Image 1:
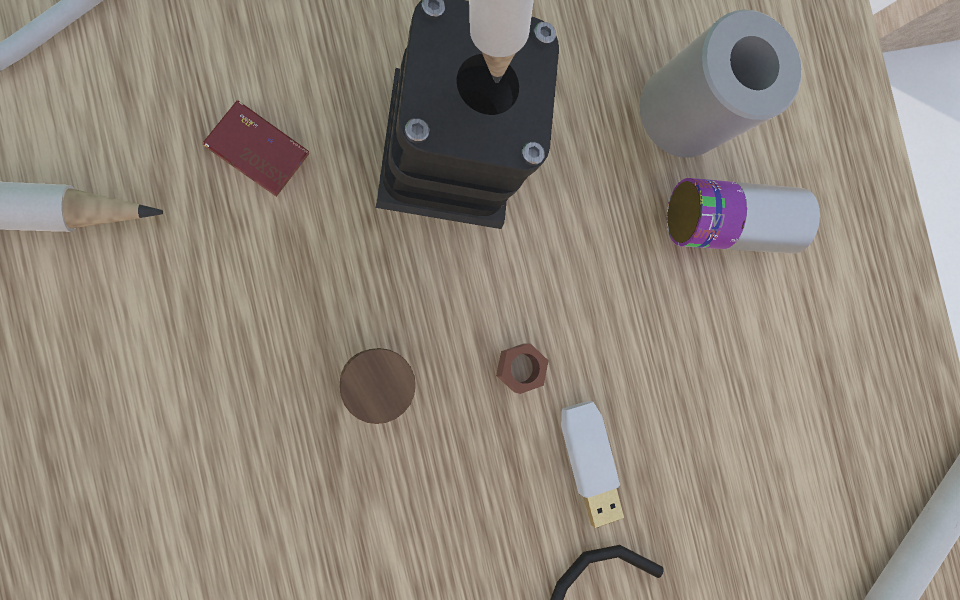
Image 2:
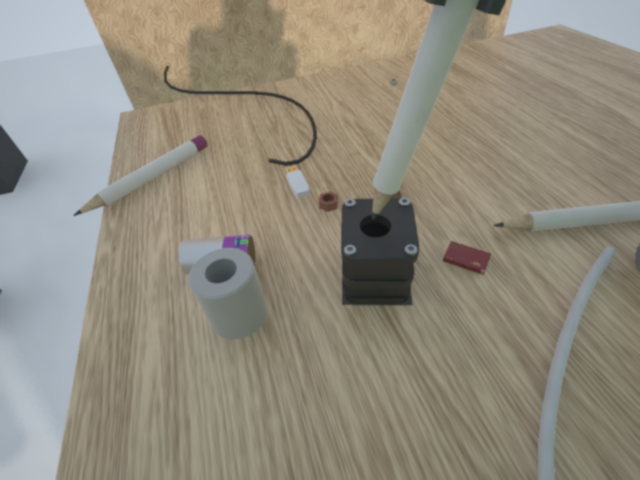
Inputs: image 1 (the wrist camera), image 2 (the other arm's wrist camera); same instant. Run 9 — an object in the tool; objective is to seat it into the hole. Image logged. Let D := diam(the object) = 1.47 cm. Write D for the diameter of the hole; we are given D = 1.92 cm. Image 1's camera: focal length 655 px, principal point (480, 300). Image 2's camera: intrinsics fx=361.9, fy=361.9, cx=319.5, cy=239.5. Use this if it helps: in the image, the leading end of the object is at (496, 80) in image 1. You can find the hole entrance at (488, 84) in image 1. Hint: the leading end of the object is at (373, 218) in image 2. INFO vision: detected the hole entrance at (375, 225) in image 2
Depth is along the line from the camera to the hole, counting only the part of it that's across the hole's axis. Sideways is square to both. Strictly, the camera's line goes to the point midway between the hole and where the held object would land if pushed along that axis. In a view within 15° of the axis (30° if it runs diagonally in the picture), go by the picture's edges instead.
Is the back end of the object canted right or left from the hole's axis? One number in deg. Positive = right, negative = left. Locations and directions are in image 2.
+13
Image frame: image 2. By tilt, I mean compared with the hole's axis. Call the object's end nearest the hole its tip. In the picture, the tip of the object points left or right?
left
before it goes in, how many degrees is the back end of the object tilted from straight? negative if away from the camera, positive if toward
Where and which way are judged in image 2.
-3°
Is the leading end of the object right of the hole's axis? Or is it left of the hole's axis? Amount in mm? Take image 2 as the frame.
left, 1.5 mm
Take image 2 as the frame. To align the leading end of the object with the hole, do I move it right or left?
right
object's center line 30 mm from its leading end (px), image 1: (500, 22)
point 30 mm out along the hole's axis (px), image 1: (517, 29)
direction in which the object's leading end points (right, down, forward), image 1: [0.00, 0.14, 0.99]
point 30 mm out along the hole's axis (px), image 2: (377, 188)
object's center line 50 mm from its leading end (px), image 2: (399, 149)
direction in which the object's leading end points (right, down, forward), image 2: [-0.15, 0.65, 0.75]
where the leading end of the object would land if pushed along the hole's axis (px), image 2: (372, 224)
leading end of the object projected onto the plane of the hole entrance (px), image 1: (492, 88)
